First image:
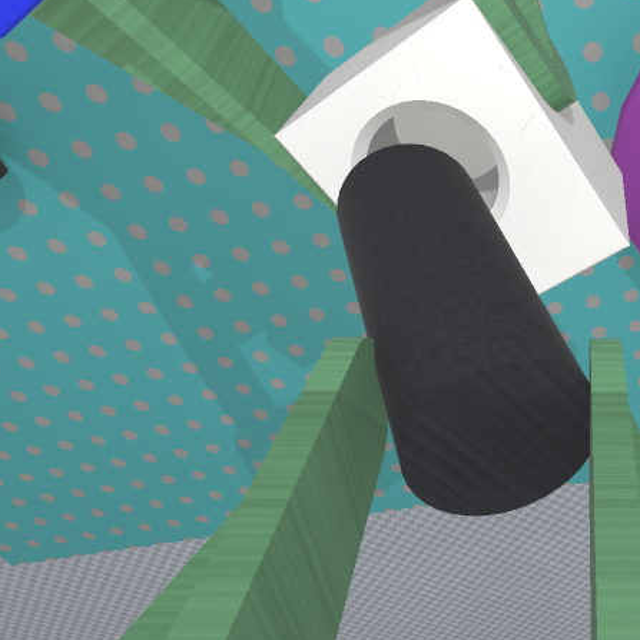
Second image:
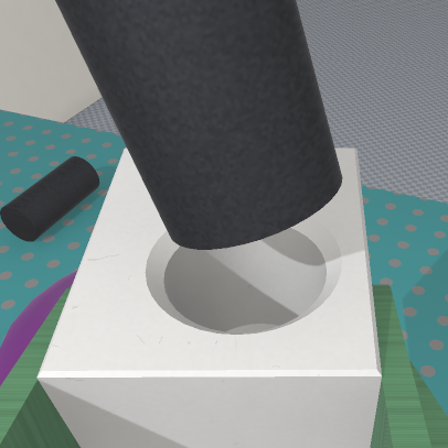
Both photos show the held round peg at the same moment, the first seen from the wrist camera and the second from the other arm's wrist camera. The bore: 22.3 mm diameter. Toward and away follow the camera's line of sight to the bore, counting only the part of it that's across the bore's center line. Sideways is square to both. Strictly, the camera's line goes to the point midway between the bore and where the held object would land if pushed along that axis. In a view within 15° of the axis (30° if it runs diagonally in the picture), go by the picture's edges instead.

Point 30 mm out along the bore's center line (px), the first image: [397, 272]
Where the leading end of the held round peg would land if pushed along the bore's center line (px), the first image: [420, 185]
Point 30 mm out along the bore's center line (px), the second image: [217, 24]
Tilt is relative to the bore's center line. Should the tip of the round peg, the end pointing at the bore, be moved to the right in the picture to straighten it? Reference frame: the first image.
Yes
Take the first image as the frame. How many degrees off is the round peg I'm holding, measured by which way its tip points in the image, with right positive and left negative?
-19°
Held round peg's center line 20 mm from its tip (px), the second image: [188, 22]
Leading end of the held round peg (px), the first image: [410, 212]
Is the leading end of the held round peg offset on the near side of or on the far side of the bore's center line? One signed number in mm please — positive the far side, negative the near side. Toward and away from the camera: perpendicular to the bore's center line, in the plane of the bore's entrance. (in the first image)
2
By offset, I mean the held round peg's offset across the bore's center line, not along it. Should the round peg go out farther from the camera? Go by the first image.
No
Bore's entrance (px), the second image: [244, 260]
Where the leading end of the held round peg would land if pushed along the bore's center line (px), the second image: [259, 261]
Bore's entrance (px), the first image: [431, 180]
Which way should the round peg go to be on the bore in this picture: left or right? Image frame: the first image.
right
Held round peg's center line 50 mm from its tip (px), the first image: [494, 416]
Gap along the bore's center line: 10 mm
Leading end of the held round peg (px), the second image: [254, 200]
